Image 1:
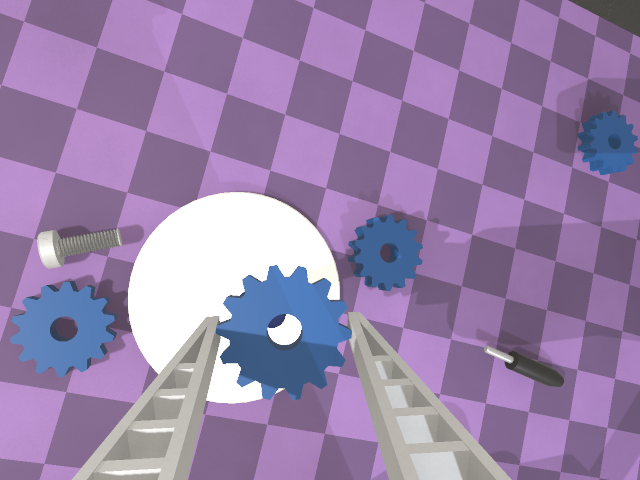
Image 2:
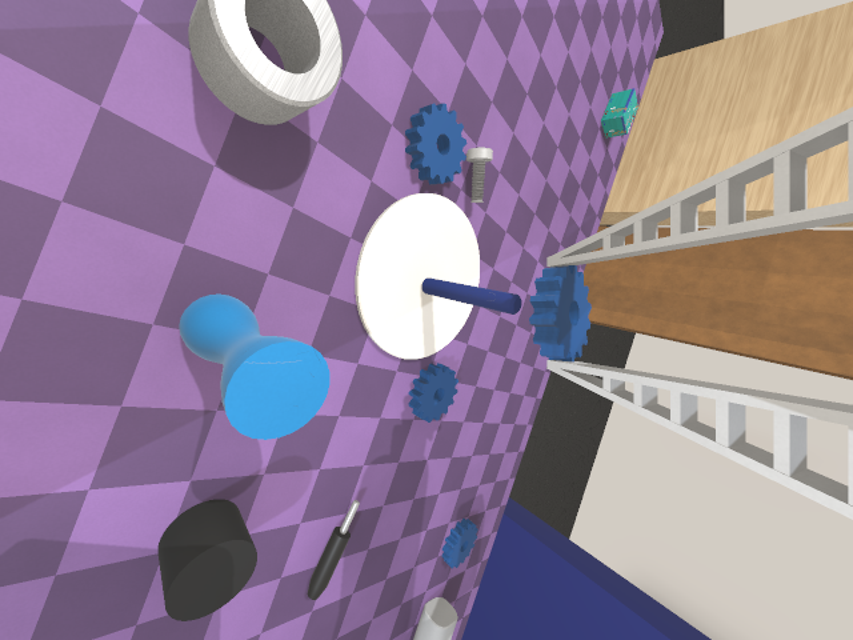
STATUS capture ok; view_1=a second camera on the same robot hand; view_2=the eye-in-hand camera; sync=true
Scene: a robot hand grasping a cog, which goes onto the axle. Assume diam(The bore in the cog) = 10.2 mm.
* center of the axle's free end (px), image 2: [517, 305]
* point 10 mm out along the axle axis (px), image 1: [279, 317]
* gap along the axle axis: 1.70 cm
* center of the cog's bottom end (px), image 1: [284, 327]
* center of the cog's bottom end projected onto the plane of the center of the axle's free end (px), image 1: [273, 321]
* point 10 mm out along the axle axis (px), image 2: [538, 309]
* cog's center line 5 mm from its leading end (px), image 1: [284, 330]
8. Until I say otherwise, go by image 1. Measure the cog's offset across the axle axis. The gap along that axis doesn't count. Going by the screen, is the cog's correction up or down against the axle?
The correction is up on the screen.
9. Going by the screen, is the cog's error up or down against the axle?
The error is down on the screen.
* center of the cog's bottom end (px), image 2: [551, 313]
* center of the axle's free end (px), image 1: [273, 314]
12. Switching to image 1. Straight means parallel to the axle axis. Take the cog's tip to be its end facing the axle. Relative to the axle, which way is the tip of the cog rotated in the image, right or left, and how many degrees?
Right, 12.0 degrees
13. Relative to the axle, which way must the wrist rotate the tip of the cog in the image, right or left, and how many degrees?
Left, 12.0 degrees
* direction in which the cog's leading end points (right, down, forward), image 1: [-0.09, 0.06, 0.99]
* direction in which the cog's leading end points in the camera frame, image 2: [-0.70, 0.00, 0.71]
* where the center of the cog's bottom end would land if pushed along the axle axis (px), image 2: [515, 305]
